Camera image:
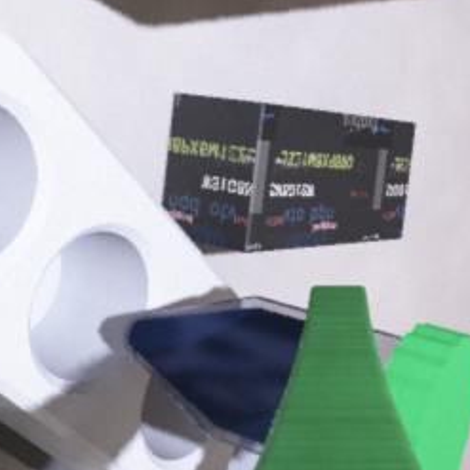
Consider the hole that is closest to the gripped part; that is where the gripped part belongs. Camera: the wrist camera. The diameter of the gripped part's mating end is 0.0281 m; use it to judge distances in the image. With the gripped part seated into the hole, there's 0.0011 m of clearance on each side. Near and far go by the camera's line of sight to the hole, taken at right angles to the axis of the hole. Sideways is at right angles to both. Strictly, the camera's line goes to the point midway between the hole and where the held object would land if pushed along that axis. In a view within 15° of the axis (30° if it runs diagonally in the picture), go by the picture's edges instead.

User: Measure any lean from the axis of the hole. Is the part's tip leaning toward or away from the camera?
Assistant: It's leaning toward the camera.
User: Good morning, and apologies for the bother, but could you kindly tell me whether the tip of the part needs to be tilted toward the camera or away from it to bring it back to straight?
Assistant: Away
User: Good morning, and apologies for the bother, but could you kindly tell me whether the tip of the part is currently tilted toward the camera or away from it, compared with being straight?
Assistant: Toward
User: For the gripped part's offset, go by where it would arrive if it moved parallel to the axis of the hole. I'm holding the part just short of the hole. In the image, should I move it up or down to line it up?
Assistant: up
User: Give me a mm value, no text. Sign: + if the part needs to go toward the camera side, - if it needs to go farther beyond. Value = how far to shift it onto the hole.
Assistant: 8.9
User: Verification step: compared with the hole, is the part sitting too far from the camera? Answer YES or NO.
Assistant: YES
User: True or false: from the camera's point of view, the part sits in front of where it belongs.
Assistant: False
